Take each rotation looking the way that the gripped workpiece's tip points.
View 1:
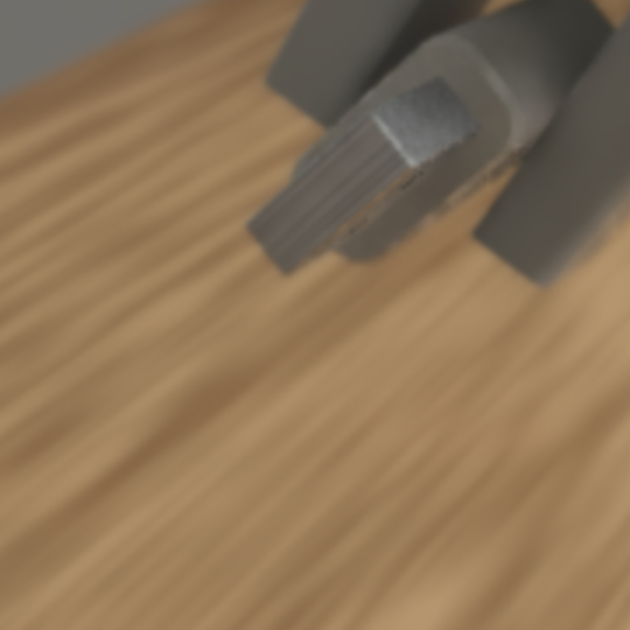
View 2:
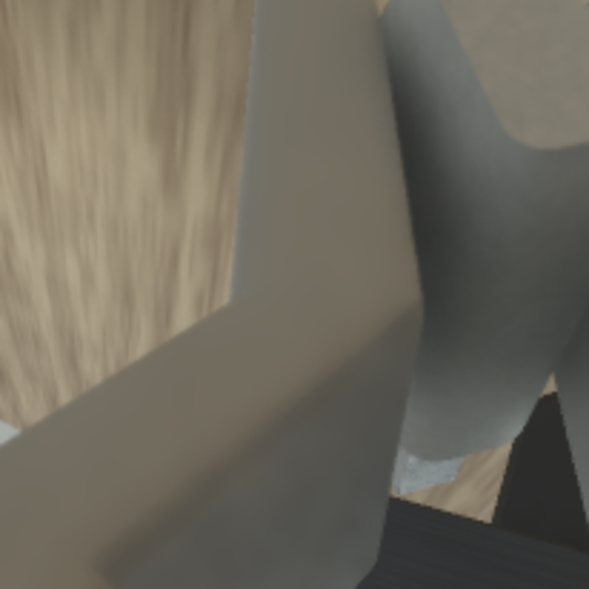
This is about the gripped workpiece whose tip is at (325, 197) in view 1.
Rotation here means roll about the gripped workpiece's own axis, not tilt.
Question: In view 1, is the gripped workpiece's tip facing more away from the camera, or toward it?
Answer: toward

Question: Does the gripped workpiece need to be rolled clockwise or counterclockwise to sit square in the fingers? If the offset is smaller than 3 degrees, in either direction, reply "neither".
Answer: clockwise
